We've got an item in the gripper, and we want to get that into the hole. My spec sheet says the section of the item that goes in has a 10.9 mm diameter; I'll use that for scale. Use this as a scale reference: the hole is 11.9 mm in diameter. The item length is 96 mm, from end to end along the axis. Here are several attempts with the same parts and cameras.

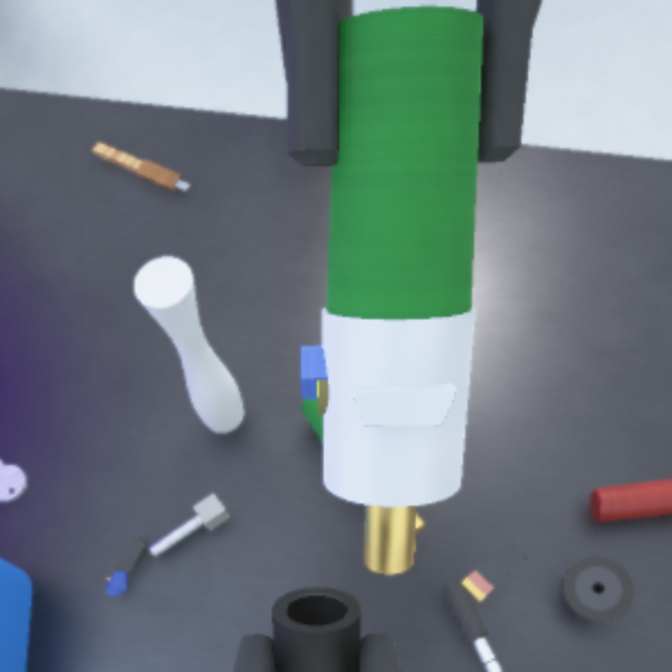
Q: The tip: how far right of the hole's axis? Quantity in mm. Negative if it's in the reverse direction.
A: 14.9

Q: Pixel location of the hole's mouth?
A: (316, 608)

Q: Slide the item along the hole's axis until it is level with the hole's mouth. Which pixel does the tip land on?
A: (388, 563)

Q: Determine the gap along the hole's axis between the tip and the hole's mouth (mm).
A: 0.2

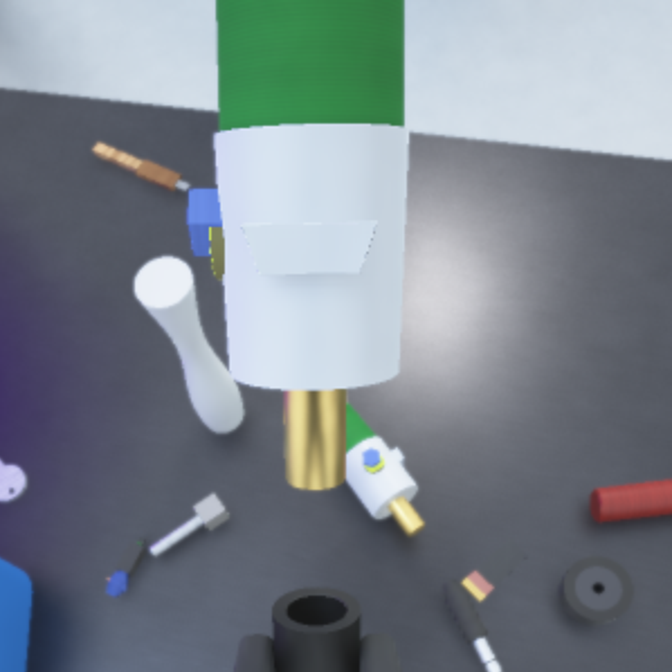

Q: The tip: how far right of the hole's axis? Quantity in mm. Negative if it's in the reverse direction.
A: 0.3

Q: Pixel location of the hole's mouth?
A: (316, 608)

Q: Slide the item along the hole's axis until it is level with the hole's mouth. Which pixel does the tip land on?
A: (317, 609)

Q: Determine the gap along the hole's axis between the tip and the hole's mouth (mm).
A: 27.2
